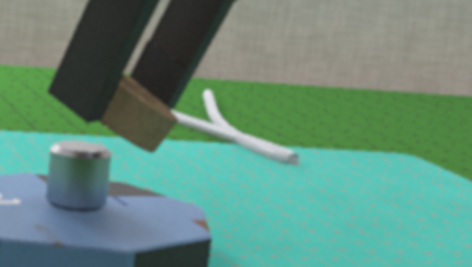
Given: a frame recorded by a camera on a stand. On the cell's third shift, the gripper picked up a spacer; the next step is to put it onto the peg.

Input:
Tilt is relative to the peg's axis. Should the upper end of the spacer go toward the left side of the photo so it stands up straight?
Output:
Yes
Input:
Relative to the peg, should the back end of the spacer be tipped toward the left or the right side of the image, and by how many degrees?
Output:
Toward the left side, 30.0 degrees
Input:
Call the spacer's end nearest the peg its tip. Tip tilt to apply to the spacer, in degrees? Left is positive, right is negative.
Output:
-30.0°
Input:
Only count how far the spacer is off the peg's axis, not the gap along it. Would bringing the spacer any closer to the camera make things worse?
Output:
Yes
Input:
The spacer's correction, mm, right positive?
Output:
-7.6 mm
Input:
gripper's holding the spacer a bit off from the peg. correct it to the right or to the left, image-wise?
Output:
to the left
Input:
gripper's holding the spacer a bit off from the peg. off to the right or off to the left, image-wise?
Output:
to the right
